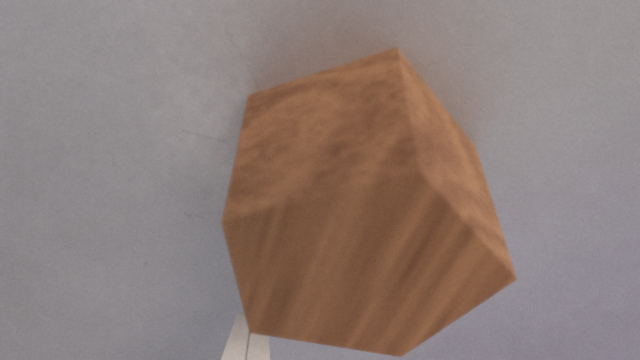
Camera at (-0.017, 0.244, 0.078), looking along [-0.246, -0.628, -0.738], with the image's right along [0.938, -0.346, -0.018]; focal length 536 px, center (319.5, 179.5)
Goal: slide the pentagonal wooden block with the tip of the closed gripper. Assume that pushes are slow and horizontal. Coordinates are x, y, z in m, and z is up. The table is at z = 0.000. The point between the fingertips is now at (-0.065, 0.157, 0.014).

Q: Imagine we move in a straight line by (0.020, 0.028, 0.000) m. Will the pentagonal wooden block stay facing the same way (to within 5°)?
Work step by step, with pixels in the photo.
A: The push goes from (253, 318) to (292, 207).
In the photo, it goes mostly up.
The center of mass is at (357, 208). Projected to the push's height, it's at (356, 203).
The push's line passes left of the center of mass.
Pushing up, left of the center of mass, turns it clockwise.
Answer: No.
